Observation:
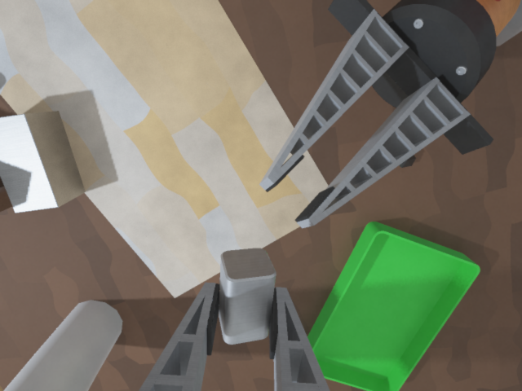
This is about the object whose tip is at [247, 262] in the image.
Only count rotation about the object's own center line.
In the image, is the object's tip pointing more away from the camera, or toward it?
Toward

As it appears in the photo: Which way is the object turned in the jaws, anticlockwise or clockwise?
Anticlockwise
